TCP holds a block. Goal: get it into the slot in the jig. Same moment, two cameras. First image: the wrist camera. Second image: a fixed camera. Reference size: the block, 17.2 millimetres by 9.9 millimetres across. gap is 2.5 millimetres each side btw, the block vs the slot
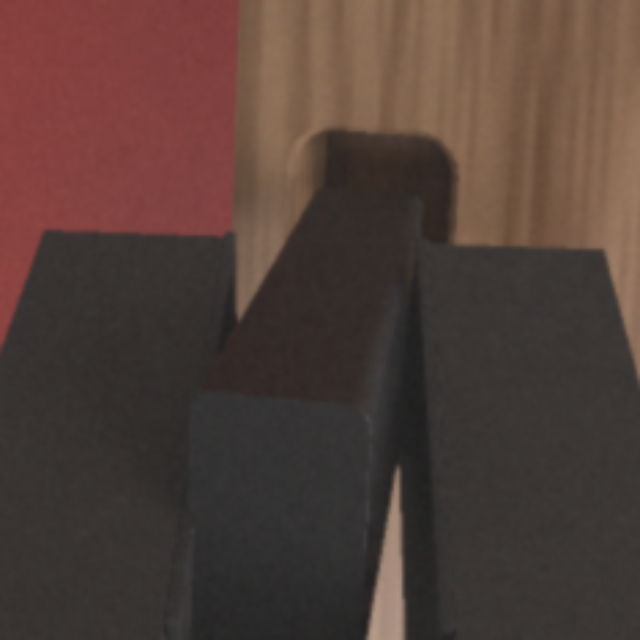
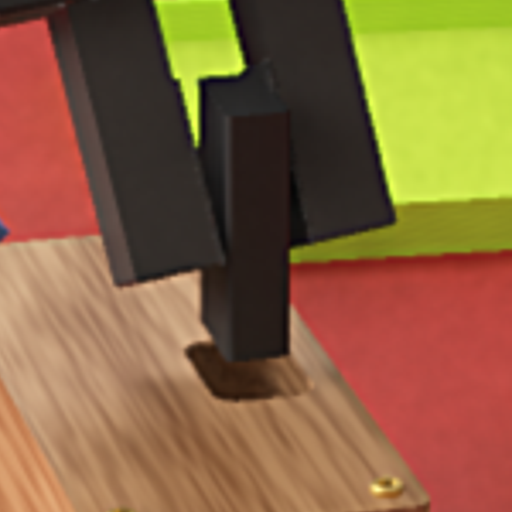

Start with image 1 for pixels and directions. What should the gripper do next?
It's lined up and straight, so slide it straight in.
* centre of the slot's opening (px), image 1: (368, 249)
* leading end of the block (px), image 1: (363, 282)
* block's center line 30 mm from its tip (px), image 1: (304, 461)
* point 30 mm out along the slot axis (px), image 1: (315, 403)
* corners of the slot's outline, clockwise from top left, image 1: (295, 128), (454, 139), (441, 370), (286, 355)
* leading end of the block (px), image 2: (244, 337)
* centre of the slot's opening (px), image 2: (248, 368)
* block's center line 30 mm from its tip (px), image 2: (243, 152)
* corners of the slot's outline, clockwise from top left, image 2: (182, 344), (275, 335), (315, 392), (219, 402)
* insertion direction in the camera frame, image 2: [-0.07, 0.87, 0.49]
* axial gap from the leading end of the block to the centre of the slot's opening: 4.4 mm
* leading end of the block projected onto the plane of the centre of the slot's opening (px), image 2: (244, 364)
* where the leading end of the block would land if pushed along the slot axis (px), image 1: (369, 265)
